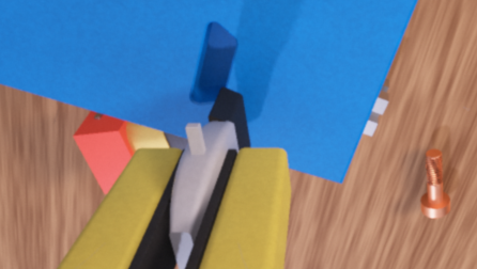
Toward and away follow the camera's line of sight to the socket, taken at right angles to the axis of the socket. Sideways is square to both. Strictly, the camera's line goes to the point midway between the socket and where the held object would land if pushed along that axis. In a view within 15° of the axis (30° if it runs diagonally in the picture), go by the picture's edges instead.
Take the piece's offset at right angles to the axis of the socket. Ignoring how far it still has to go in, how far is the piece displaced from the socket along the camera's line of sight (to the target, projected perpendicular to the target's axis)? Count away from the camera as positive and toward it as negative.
+5.9 mm
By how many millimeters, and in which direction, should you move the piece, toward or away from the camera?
5.9 mm toward the camera
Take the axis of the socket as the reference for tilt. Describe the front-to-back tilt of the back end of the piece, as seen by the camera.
Leaning away from the camera
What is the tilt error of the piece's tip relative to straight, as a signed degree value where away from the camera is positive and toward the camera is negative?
-2°
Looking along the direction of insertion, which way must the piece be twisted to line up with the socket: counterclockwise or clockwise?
clockwise
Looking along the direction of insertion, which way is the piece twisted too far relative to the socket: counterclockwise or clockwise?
counterclockwise
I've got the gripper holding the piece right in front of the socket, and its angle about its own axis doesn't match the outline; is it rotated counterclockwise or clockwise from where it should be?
It's rotated 21° counterclockwise from where it should be.
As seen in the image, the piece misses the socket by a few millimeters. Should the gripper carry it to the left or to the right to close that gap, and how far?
To the left, 6.7 mm
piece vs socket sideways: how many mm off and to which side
6.7 mm, right
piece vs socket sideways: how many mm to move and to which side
6.7 mm, left
